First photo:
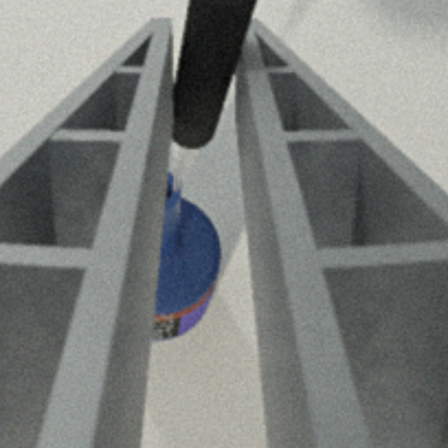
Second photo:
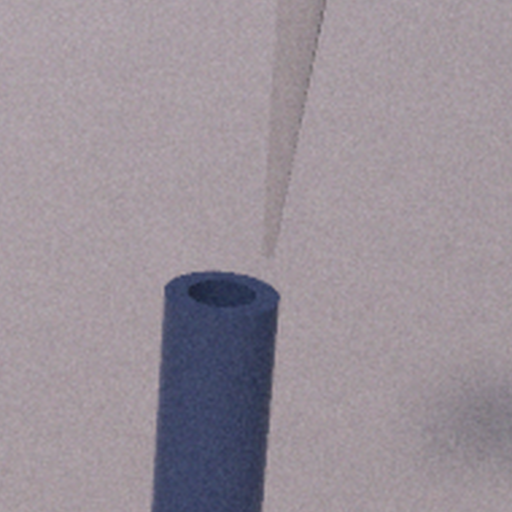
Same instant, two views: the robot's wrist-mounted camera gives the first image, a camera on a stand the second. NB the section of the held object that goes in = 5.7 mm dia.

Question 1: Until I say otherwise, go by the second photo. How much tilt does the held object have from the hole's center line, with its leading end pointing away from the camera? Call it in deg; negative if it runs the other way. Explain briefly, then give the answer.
If it were straight, the held object would be seen about 68° from end-on
It's seen about 64° from end-on
Its upper end leans 68 - 64 = 4° closer to the camera, so its leading end points farther from the camera
Final answer: 4
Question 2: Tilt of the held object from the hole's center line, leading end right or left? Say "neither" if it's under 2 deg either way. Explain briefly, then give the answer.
Leading end at (267, 255)
20 mm back along its center line: (294, 48)
If it were straight, that would be at (284, 41)
The difference has a component of 10.9 px right
At about 11.5 px/mm, that's 10.9 / 11.5 = 0.9 mm
Its upper end leans asin(0.9 / 20) = 3° that way, so its leading end points left
Final answer: Left
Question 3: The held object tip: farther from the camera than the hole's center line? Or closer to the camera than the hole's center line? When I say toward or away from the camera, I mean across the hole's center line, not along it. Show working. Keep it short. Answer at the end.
The second photo: leading end at (267, 255), hole at (222, 293)
The first photo: leading end at (175, 190), hole at (158, 190)
Let g be the gap along the axis, d the offset away from the second photo's camera, and s the offset to the right in the second photo
s ≈ 3.9 mm
In the second photo it looks 3.8 mm out along the axis: 0.92 g + 0.39 d = 3.8
In the first photo it looks 0.2 mm out along the axis: 0.38 g + 0.92 d - 0.03 s = 0.2
Solving: g = 4.8 mm, d = -1.7 mm
Final answer: Closer
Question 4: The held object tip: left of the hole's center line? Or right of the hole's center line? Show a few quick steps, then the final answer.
Leading end at (267, 255), hole at (222, 293)
Gap along the axis ≈ 4.8 mm
Pushed straight in, it lands at (263, 304)
Its miss has a component of 42.4 px right
Scale that way ≈ 10.89 px/mm
Offset = 42.4 / 10.89 = 3.9 mm
Final answer: Right
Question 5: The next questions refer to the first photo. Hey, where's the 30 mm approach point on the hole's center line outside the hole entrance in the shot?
(160, 131)
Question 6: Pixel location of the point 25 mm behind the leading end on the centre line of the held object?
(185, 150)
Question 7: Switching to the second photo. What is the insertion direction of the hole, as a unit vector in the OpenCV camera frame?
[-0.08, 0.87, 0.48]
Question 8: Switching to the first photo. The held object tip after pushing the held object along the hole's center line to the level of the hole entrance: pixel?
(174, 198)
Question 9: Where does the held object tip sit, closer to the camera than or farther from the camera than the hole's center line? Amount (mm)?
1.7 mm closer
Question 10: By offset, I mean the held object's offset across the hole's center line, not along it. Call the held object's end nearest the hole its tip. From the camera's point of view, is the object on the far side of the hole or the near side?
The near side
